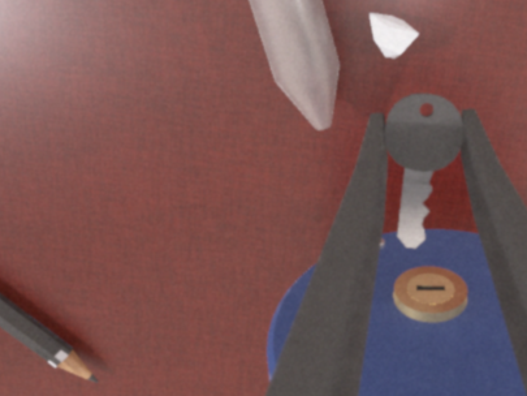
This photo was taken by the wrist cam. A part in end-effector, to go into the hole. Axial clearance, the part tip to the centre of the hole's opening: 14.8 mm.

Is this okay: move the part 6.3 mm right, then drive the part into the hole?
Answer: Not yet. Tilt the part's rear end 5° left and 11° to the near side, pivoting on its tip. Then make that move, and slide it straight in.
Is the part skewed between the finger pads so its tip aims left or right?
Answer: Left
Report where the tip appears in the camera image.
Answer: (410,246)
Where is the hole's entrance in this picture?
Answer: (430,288)
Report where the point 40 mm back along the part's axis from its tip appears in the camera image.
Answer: (426,111)
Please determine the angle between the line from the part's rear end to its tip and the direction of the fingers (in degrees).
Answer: 107°
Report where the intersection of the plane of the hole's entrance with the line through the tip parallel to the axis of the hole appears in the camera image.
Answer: (410,288)
